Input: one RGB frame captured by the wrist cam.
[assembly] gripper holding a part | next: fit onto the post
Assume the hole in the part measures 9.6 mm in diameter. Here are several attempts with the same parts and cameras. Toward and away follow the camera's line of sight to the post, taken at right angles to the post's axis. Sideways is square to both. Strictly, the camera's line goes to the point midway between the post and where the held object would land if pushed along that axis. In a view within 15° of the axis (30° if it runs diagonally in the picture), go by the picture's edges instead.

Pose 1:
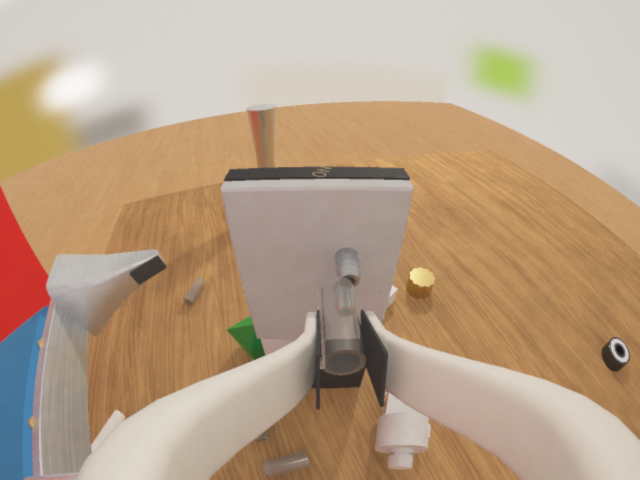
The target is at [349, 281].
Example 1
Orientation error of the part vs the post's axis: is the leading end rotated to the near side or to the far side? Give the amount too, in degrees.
Far side, 7°
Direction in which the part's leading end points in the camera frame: [-0.03, -0.50, 0.87]

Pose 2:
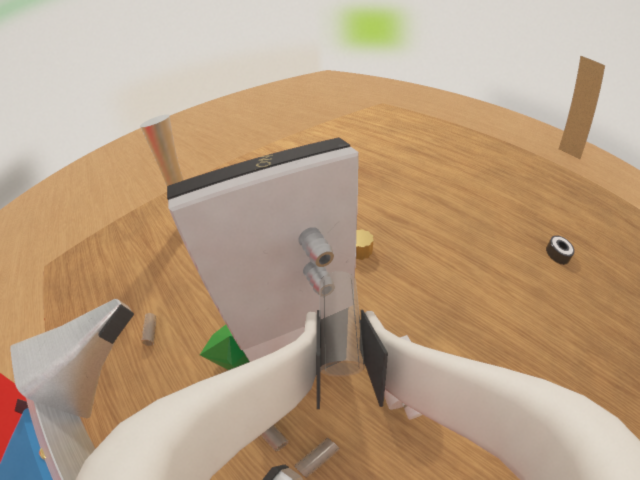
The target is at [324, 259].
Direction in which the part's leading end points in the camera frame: [0.00, -0.66, 0.75]

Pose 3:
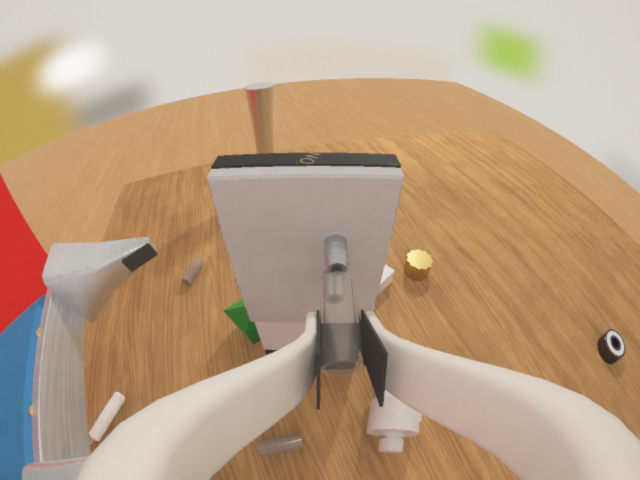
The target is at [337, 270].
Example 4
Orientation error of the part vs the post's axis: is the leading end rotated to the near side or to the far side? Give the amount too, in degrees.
0°
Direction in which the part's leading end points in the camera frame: [0.00, -0.66, 0.75]

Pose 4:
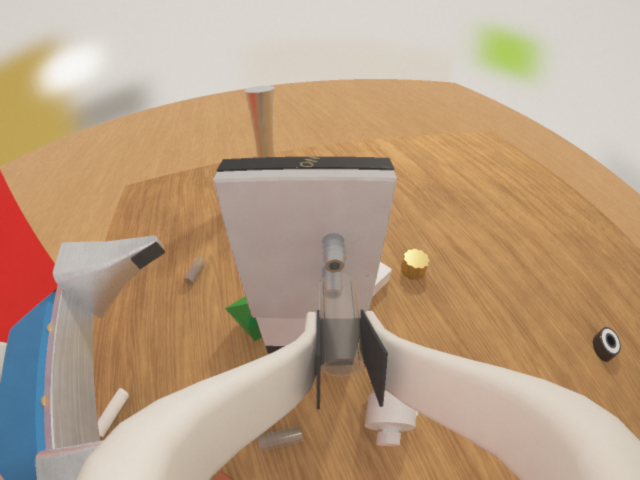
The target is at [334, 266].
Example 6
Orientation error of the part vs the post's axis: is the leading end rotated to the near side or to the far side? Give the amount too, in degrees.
Far side, 3°
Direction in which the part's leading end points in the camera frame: [-0.01, -0.63, 0.78]

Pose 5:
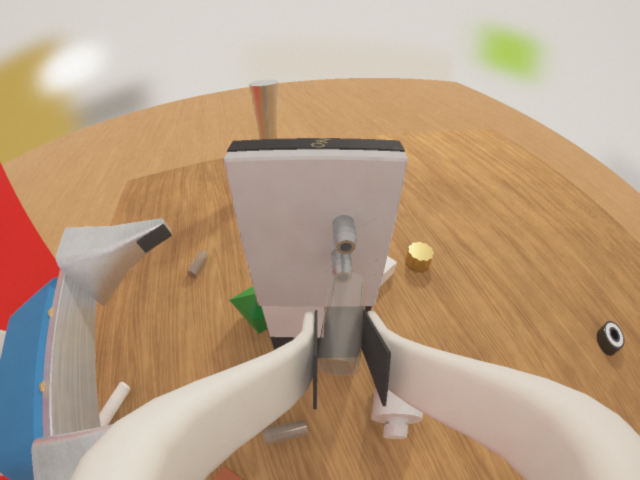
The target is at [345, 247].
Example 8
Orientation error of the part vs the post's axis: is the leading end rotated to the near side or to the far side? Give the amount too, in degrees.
Far side, 2°
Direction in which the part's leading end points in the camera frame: [0.16, -0.65, 0.74]

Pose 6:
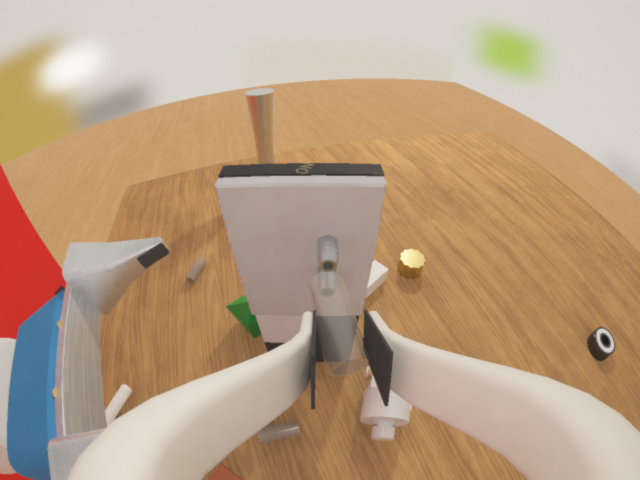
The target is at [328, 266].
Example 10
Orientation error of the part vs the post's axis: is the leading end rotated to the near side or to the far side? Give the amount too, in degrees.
Near side, 1°
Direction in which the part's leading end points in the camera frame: [-0.21, -0.66, 0.72]
